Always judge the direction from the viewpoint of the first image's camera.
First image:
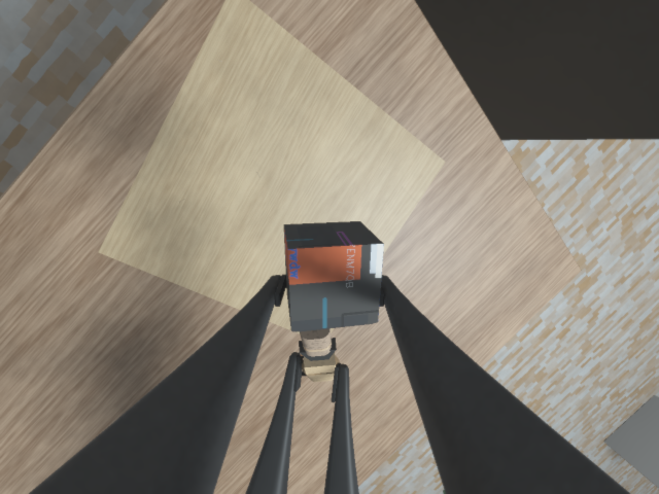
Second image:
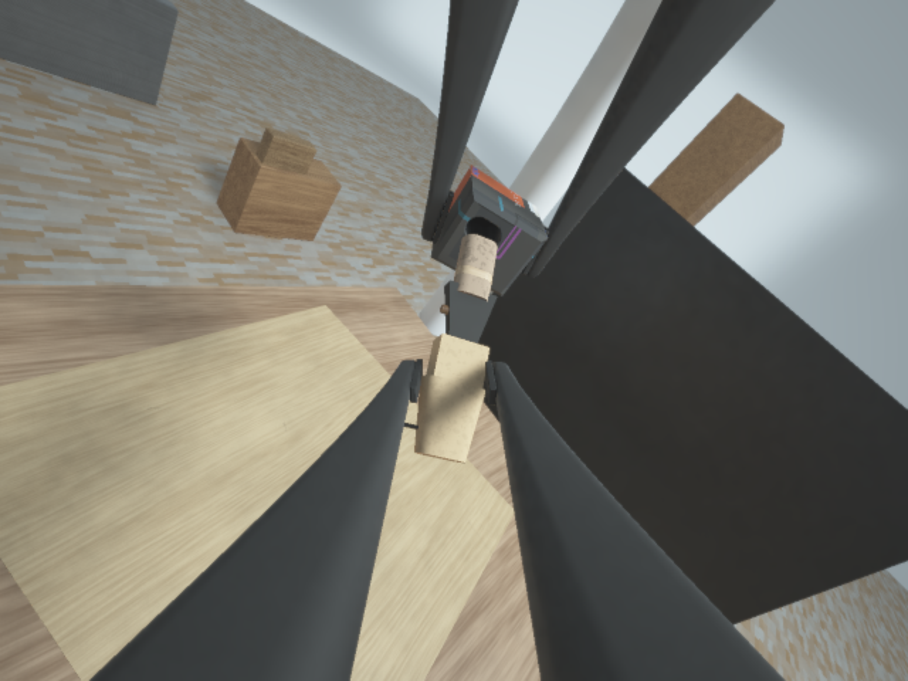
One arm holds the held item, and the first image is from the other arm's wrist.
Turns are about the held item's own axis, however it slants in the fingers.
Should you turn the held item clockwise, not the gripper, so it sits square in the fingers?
yes
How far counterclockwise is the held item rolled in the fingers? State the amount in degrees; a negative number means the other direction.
21.0
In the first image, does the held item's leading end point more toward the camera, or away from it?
toward
